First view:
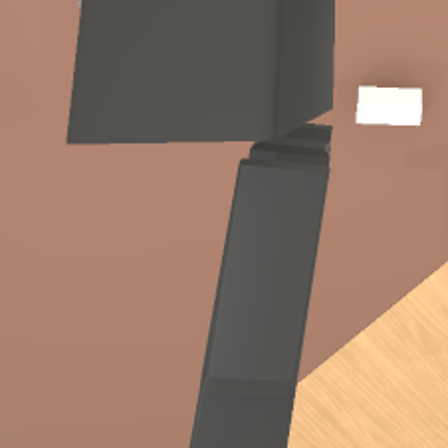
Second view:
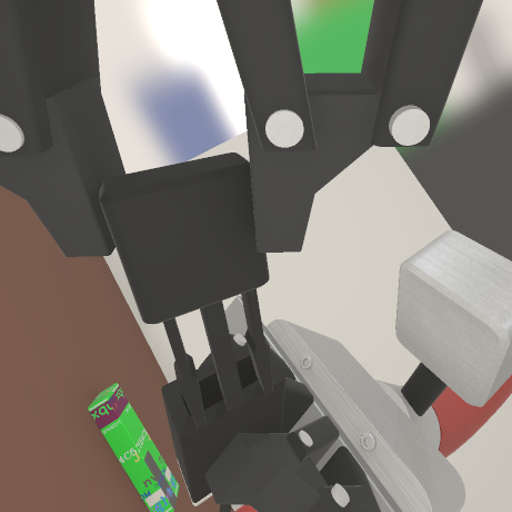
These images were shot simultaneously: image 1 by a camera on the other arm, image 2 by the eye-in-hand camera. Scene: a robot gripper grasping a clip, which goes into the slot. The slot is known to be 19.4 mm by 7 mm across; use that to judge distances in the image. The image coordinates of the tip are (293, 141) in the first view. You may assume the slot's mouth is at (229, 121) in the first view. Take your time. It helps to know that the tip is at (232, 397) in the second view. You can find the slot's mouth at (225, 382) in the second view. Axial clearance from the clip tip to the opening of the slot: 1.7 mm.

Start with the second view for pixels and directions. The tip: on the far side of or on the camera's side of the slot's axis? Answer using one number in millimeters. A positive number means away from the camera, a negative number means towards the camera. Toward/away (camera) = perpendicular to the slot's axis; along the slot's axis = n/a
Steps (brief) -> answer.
The second view: tip at (232, 397), slot at (225, 382)
The first view: tip at (293, 141), slot at (229, 121)
Let g be the gap along the axis, d the offset away from the second view's camera, and s the offset to the right in the second view
s ≈ 1.5 mm
In the second view it looks -3.3 mm out along the axis: 0.55 g + 0.83 d - 0.01 s = -3.3
In the first view it looks 1.8 mm out along the axis: 1.0 g + 0.01 d + 0.09 s = 1.8
Solving: g = 1.7 mm, d = -5.1 mm
So: -5.1

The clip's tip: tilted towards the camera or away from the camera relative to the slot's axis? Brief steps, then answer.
If it were straight, the clip would be seen about 32° from end-on
It's seen about 38° from end-on
Its back end leans 38 - 32 = 6° away from the camera, so its tip points towards the camera
So: towards

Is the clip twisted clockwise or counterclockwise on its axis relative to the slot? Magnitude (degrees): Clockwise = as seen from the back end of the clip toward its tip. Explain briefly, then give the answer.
Across its tip, its midline runs from (194, 415) to (268, 381)
Matched to the slot, that would run from (196, 420) to (266, 377)
So it's rolled about 9° clockwise
So: clockwise, 9°

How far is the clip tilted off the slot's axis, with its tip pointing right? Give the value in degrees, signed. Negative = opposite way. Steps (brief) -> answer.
Tip at (232, 397)
50 mm back along its center line: (182, 190)
If it were straight, that would be at (222, 201)
The difference has a component of 40.3 px left
At about 6.7 px/mm, that's 40.3 / 6.7 = 6.0 mm
Its back end leans asin(6.0 / 50) = 7° that way, so its tip points right
So: 7

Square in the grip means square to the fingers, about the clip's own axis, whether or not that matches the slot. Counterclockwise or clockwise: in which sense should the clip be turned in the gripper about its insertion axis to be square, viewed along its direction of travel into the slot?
Clockwise

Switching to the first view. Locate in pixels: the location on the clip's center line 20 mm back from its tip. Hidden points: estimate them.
(250, 402)

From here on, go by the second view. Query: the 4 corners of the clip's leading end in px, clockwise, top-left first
(191, 403), (263, 370), (273, 392), (197, 428)

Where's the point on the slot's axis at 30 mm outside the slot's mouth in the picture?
(218, 287)

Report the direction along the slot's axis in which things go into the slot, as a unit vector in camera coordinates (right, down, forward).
[-0.07, 0.85, 0.52]

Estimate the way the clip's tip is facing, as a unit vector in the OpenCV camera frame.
[0.08, 0.89, 0.45]

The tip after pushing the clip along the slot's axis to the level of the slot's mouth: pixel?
(233, 402)

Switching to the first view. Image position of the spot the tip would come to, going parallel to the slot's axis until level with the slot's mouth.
(293, 120)

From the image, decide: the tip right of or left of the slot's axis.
right
